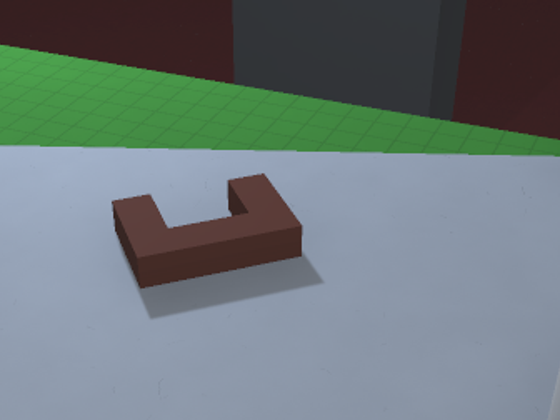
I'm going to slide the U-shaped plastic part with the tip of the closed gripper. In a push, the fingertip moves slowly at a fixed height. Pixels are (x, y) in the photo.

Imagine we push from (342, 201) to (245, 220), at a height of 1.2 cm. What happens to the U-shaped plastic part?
It slides along with almost no turn.
